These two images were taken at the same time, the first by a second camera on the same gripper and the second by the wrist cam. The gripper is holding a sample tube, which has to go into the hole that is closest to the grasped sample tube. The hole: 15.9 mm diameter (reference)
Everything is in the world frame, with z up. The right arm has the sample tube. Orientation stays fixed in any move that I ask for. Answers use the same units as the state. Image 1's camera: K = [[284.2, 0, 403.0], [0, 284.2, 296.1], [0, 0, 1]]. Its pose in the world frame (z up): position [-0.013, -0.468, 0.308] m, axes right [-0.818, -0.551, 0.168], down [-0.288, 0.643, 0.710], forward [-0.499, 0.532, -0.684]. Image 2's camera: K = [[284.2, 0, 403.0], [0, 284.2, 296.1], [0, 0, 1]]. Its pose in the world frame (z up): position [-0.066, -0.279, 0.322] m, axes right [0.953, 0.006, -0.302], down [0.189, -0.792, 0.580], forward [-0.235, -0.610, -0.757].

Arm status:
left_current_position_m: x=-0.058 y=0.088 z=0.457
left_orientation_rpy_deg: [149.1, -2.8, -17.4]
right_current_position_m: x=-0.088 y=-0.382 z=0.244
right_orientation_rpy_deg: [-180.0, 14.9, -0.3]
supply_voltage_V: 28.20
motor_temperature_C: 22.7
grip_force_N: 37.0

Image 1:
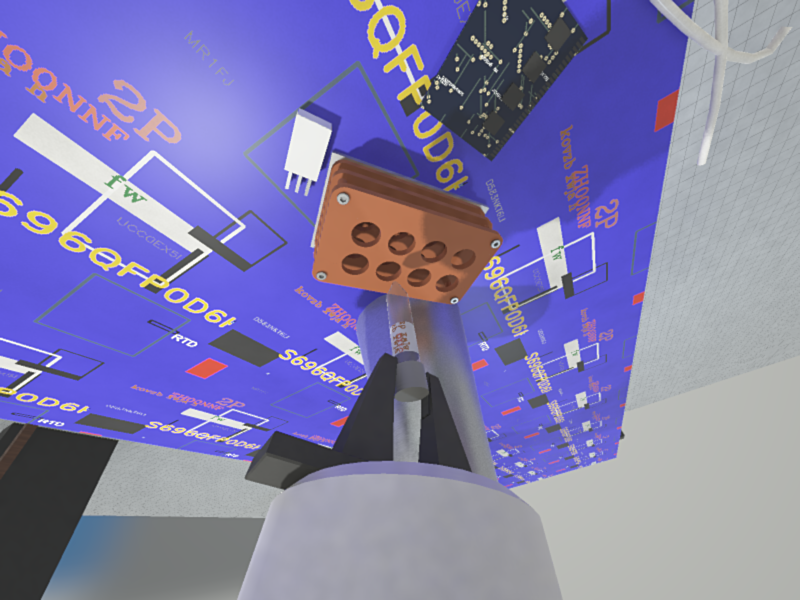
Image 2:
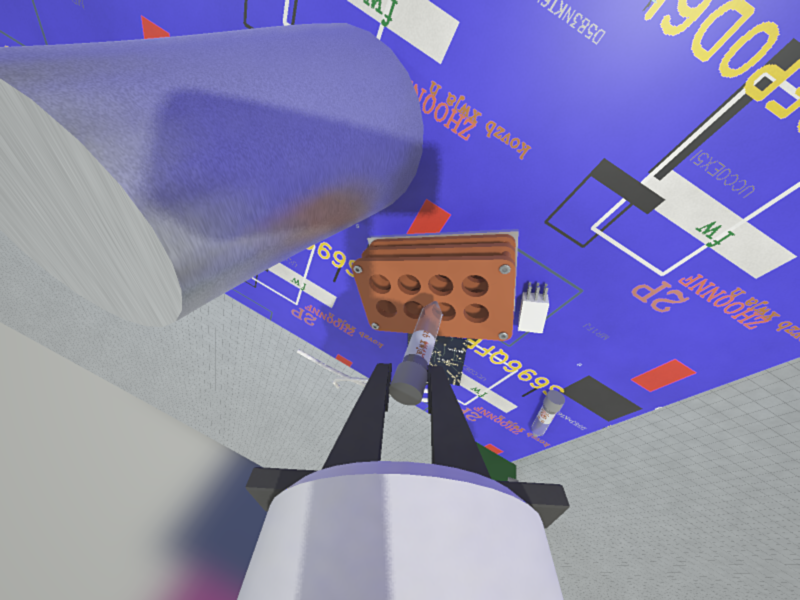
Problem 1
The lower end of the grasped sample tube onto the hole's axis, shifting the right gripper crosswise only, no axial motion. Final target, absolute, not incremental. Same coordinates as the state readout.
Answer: x=-0.088 y=-0.379 z=0.244
